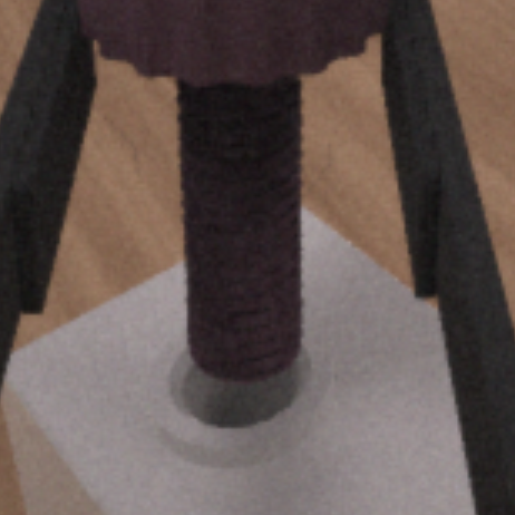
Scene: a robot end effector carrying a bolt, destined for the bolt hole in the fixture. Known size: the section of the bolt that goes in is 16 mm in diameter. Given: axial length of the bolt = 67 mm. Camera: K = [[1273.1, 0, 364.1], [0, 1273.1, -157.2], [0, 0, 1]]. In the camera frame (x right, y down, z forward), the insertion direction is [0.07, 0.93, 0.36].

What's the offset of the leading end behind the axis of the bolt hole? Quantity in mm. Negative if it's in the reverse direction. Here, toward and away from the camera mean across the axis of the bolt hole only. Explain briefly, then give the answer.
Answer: Leading end at (245, 344), bolt hole at (240, 372)
Gap along the axis ≈ 8.5 mm
Pushed straight in, it lands at (252, 392)
Its miss has a component of 22.3 px toward the viewer
Scale that way ≈ 5.22 px/mm
Offset = 22.3 / 5.22 = 4.3 mm
So: -4.3
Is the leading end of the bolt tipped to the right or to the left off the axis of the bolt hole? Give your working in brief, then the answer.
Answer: Leading end at (245, 344)
50 mm back along its center line: (237, 21)
If it were straight, that would be at (201, 24)
The difference has a component of 36.0 px to the right
At about 8.18 px/mm, that's 36.0 / 8.18 = 4.4 mm
Its back end leans asin(4.4 / 50) = 5° that way, so its leading end points to the left
So: Left
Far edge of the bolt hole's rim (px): (234, 331)
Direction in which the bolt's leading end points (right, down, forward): [-0.01, 0.94, 0.35]
